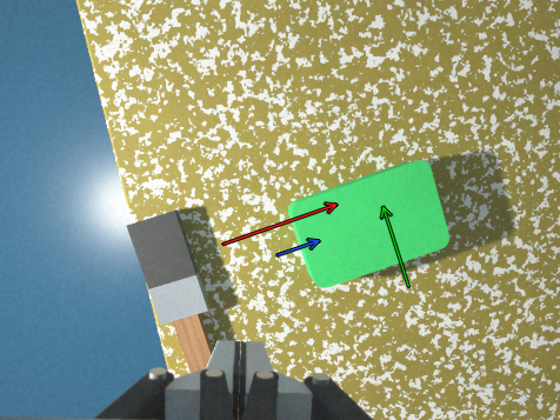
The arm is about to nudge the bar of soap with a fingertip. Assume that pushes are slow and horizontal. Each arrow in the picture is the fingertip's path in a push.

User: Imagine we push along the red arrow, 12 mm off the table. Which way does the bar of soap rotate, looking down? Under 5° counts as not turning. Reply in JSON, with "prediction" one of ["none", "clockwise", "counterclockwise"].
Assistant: {"prediction": "clockwise"}
